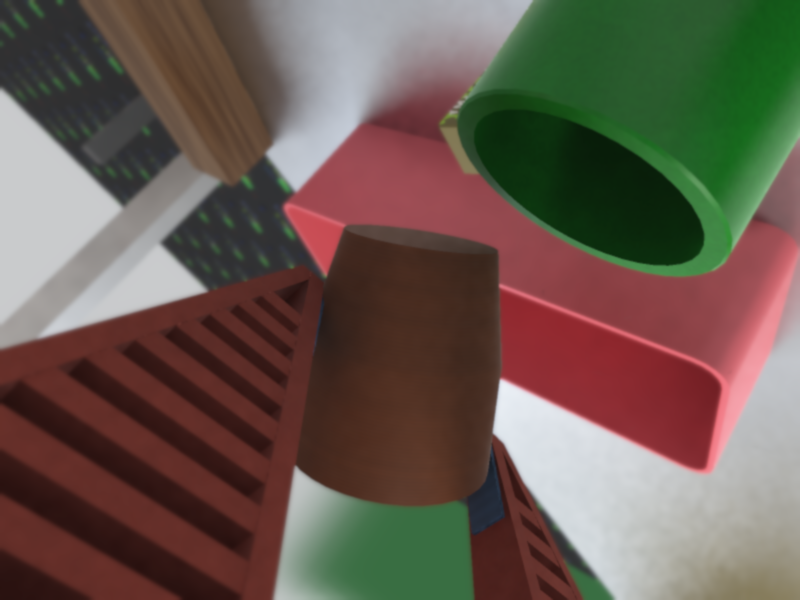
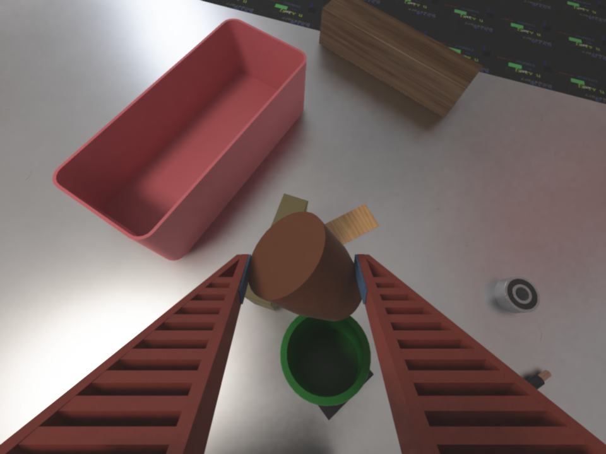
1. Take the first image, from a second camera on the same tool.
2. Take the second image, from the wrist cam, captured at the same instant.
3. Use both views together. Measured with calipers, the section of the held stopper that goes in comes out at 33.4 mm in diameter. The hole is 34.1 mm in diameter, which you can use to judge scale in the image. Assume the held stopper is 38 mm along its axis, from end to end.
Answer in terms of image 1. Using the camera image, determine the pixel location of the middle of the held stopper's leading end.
(421, 238)

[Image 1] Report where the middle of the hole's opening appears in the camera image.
(580, 194)

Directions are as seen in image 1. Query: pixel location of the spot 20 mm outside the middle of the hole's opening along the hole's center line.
(502, 316)

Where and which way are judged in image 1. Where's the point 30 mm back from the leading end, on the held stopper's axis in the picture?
(394, 409)

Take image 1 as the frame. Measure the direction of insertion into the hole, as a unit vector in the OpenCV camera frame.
[0.55, -0.83, 0.13]

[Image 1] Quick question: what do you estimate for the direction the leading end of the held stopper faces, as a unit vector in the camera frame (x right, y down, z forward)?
[0.15, -0.97, -0.21]

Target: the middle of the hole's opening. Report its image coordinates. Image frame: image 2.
(324, 352)

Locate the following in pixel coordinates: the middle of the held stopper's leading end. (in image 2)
(337, 292)

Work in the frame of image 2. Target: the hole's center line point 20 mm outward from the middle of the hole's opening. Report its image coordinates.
(322, 346)

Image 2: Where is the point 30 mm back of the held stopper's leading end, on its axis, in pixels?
(296, 262)

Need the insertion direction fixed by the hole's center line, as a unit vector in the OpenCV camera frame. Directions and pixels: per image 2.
[0.11, 0.50, 0.86]

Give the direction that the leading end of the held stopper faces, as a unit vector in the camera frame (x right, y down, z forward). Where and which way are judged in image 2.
[0.59, 0.53, 0.61]

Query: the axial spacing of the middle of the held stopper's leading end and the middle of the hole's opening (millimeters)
13 mm

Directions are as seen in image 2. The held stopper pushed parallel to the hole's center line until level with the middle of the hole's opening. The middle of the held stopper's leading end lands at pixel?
(337, 300)

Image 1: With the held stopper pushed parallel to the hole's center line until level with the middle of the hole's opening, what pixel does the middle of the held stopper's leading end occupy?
(464, 173)

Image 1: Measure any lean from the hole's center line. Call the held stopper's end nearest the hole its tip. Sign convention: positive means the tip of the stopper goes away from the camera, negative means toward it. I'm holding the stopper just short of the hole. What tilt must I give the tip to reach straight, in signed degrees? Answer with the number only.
22

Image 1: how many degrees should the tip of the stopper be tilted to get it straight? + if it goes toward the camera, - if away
-22°

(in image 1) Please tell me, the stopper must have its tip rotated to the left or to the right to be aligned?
To the right.

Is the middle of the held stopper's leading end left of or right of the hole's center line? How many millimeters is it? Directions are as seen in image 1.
Left, 16 mm

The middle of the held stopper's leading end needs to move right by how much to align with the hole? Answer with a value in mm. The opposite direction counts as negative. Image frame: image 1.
16

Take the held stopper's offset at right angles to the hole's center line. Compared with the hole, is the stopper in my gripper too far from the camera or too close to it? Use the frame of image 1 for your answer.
It's too far from the camera.

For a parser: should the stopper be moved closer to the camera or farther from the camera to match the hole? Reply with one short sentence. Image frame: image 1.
It should be moved closer to the camera.
